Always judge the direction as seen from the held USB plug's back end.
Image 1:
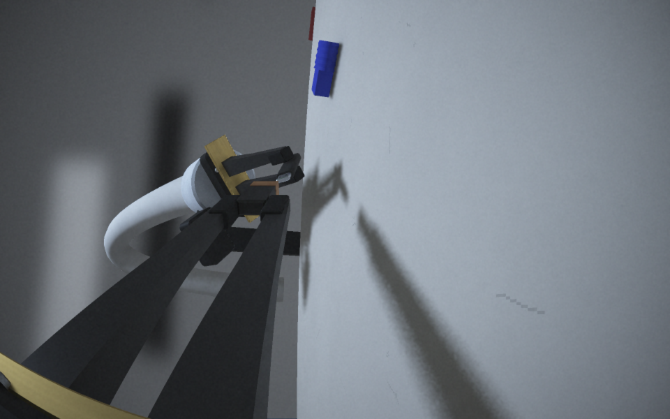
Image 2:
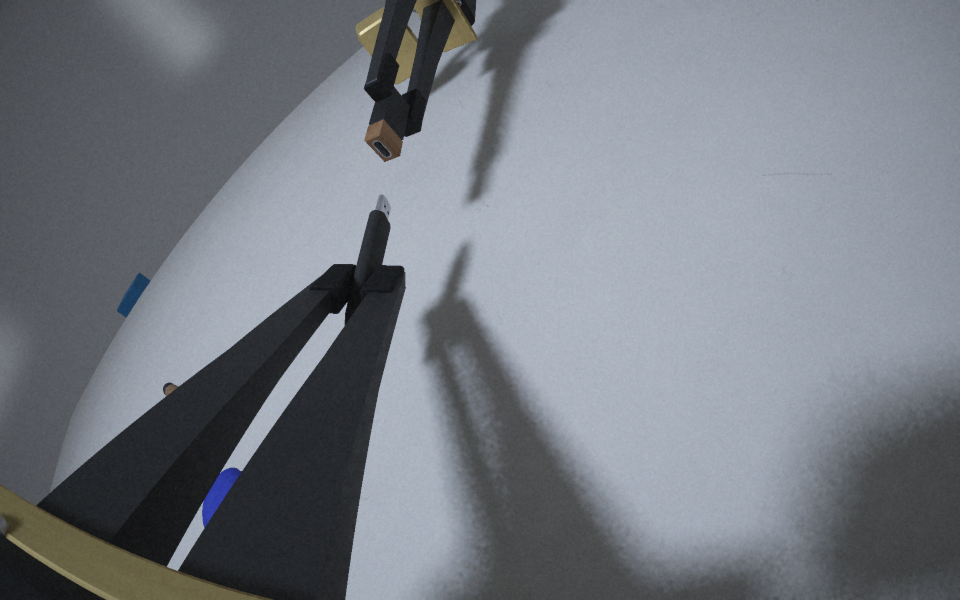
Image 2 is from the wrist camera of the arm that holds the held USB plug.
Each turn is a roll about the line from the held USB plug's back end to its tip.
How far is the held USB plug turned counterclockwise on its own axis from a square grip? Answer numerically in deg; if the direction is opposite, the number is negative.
7

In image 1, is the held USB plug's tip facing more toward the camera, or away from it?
toward
